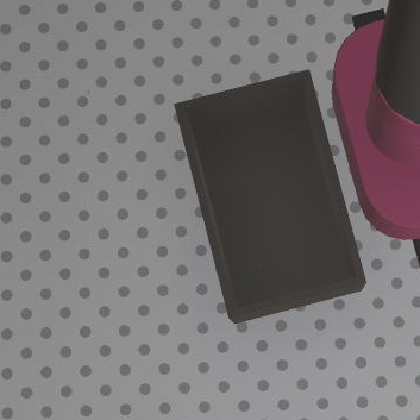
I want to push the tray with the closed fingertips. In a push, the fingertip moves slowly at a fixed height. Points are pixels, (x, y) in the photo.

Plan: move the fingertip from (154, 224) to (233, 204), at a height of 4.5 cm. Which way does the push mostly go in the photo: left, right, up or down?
right

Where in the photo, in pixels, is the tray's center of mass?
(271, 202)

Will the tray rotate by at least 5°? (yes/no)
no
